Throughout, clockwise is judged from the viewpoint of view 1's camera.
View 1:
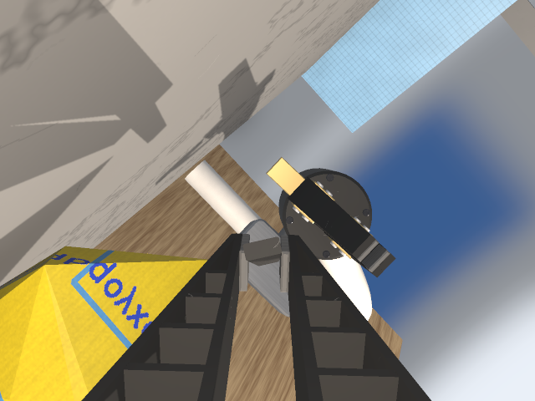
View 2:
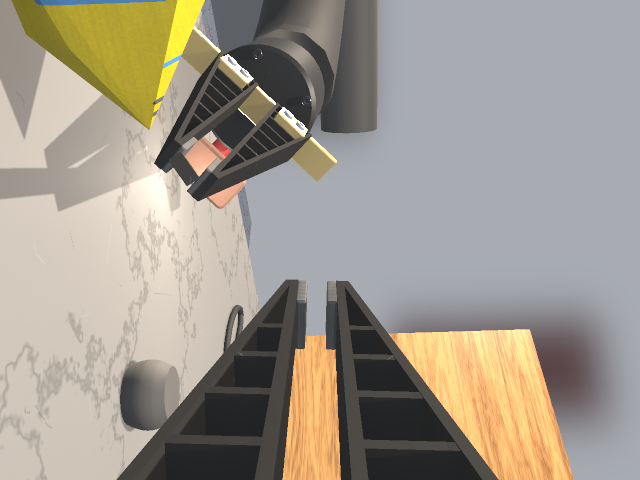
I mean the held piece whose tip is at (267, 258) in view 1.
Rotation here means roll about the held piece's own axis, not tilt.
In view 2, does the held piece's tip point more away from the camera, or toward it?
Toward
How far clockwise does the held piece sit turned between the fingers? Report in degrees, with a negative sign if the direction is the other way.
-14
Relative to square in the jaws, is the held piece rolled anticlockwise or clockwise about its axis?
Anticlockwise
